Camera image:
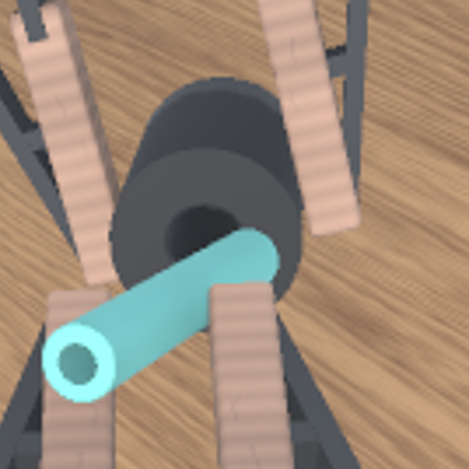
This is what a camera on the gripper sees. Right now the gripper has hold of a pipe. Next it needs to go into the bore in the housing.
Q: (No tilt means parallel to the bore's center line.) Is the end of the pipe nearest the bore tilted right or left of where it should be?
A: right
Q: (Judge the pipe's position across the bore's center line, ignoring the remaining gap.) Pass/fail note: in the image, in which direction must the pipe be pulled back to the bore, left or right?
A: Left
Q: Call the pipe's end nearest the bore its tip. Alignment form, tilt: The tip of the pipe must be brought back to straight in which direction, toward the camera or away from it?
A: The tip must be brought back 6° toward the camera.
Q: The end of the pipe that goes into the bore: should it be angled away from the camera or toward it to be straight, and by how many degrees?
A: Toward the camera, 6°
